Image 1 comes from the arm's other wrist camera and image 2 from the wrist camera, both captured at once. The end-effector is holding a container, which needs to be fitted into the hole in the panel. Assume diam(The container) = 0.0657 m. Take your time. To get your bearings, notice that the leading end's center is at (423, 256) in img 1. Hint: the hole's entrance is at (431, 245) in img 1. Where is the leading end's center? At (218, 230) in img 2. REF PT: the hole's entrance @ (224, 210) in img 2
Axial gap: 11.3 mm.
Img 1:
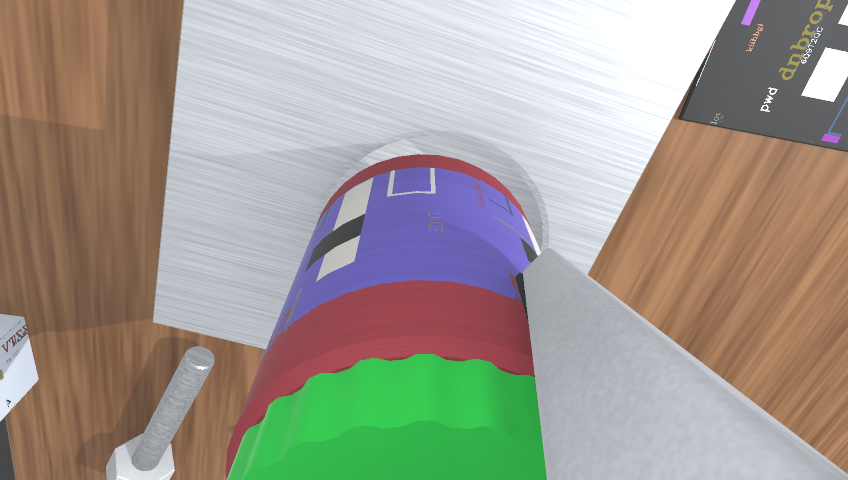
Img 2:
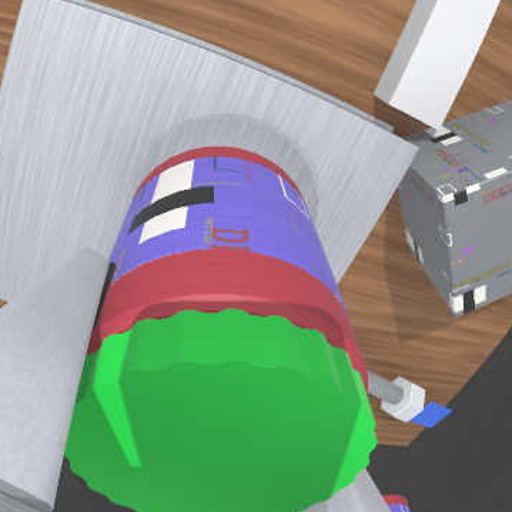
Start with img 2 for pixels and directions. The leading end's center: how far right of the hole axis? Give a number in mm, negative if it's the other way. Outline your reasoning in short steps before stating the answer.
Leading end at (218, 230), hole at (224, 210)
Gap along the axis ≈ 11.3 mm
Pushed straight in, it lands at (218, 216)
Its miss has a component of 6.8 px left
Scale that way ≈ 2.61 px/mm
Offset = 6.8 / 2.61 = 2.6 mm
Answer: -2.6
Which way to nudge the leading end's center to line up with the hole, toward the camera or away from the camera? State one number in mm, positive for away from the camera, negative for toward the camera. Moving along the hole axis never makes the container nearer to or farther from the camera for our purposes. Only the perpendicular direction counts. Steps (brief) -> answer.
Img 2: leading end at (218, 230), hole at (224, 210)
Img 1: leading end at (423, 256), hole at (431, 245)
Let g be the gap along the axis, d the offset away from img 2's camera, and s the offset to the right in img 2
s ≈ -2.6 mm
In img 2 it looks 7.3 mm out along the axis: 0.45 g + 0.89 d + 0.02 s = 7.3
In img 1 it looks -2.7 mm across the axis (right is positive): -1.0 d + 0.06 s = -2.7
Solving: g = 11.3 mm, d = 2.5 mm
Answer: -2.5
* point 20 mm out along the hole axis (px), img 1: (432, 277)
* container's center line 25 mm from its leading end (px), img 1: (422, 303)
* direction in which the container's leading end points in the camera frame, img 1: [0.00, -0.47, 0.88]
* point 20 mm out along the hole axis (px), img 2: (225, 236)
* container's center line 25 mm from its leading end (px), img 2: (218, 269)
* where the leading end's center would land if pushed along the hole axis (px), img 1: (423, 238)
